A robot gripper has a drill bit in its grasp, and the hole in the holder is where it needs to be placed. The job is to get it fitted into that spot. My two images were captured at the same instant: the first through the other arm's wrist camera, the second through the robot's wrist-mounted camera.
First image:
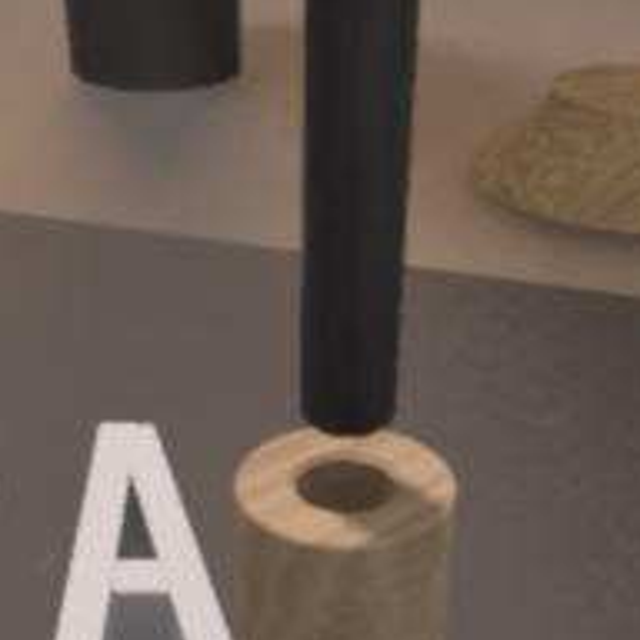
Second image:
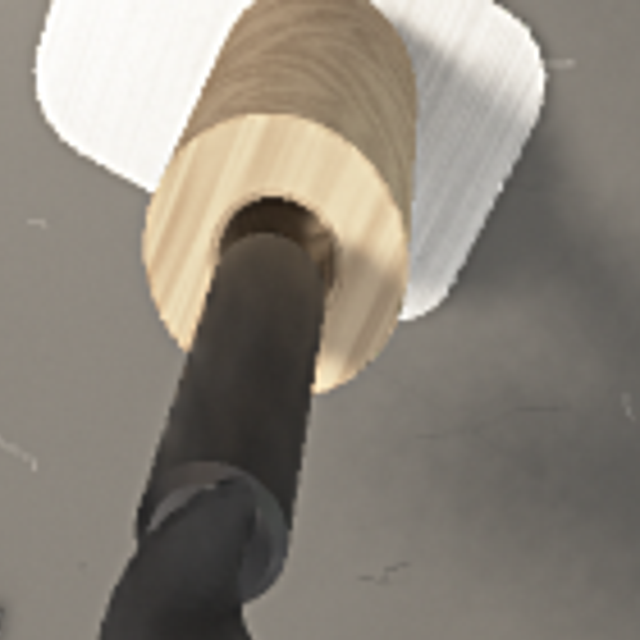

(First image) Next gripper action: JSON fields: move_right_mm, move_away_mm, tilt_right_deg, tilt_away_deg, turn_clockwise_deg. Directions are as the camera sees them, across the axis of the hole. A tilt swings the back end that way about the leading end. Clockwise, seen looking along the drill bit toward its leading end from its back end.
{"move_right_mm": 0.0, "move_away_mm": 0.0, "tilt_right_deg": 0, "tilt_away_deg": 0, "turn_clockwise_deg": 0}

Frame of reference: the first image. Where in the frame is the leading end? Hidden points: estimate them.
(347, 418)

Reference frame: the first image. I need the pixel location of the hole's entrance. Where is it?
(345, 481)

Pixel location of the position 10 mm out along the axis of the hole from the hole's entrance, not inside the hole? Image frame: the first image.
(347, 409)

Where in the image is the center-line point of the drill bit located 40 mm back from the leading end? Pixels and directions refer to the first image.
(359, 70)

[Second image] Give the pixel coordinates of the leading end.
(269, 292)

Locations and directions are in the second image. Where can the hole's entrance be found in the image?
(276, 264)

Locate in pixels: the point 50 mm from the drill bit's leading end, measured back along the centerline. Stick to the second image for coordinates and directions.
(218, 509)

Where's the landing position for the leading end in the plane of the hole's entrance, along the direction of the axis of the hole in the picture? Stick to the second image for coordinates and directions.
(276, 264)

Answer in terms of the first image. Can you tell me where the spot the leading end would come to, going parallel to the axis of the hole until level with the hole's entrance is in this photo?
(345, 480)
